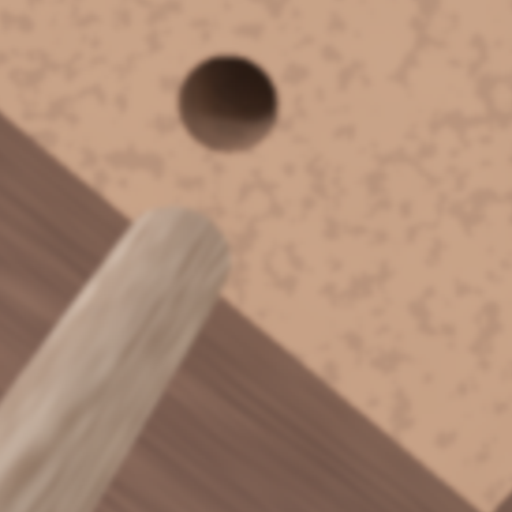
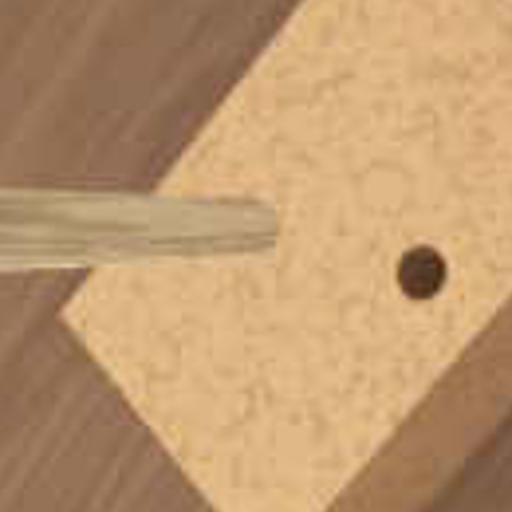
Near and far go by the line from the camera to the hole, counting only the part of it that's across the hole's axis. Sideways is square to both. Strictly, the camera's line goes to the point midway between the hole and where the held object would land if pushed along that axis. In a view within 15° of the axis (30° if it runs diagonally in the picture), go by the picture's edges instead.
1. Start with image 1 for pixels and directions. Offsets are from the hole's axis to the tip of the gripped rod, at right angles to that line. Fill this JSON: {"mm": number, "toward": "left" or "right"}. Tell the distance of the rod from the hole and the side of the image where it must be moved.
{"mm": 3, "toward": "left"}
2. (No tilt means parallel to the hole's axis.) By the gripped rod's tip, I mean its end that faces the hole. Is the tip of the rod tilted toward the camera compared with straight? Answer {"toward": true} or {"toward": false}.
{"toward": true}
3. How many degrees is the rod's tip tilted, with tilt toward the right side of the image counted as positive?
2°
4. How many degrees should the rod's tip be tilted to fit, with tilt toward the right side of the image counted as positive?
-2°
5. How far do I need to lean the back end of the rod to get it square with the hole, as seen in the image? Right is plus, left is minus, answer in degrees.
2°
